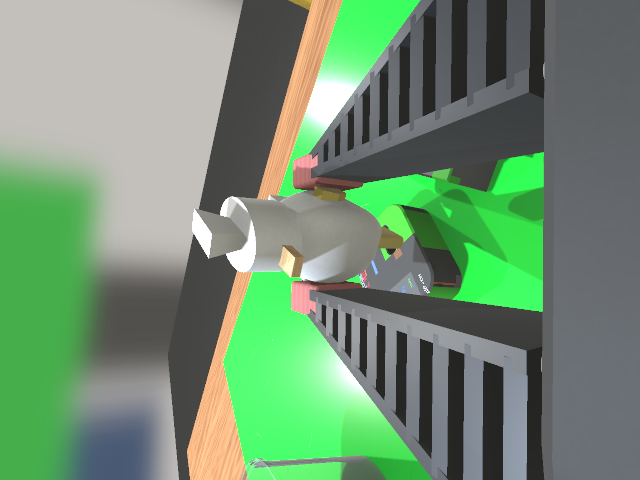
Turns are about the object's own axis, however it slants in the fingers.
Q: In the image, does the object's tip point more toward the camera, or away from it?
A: away

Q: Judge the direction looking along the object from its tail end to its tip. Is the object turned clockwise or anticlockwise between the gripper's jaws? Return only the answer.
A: clockwise
